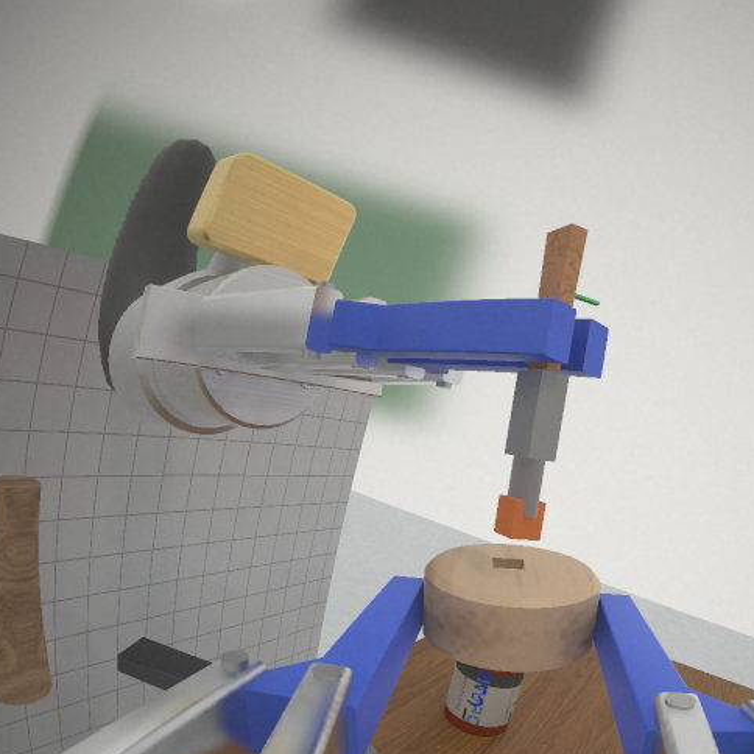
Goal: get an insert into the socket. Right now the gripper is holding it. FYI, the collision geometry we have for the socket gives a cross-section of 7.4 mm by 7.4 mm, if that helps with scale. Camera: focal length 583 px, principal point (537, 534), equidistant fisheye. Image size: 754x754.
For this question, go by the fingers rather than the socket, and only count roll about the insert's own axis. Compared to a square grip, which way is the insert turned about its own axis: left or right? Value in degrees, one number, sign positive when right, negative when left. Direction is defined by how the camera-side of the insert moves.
-23.1
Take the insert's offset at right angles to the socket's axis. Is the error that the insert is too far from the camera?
No
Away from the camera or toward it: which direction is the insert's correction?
Away from the camera.
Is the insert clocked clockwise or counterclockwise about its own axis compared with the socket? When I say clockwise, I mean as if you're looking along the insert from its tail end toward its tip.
Counterclockwise
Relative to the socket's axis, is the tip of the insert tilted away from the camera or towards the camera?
Towards
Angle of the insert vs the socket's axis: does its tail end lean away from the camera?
Yes
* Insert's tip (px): (516, 536)
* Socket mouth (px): (508, 563)
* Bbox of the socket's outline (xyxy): [492, 557, 525, 569]
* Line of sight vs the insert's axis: 81.6 degrees
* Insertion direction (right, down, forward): [-0.09, 0.96, 0.26]
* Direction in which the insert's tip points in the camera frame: [-0.16, 0.98, 0.14]
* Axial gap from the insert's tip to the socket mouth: 10 mm
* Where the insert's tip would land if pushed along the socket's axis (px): (512, 581)
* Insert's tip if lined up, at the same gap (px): (512, 521)
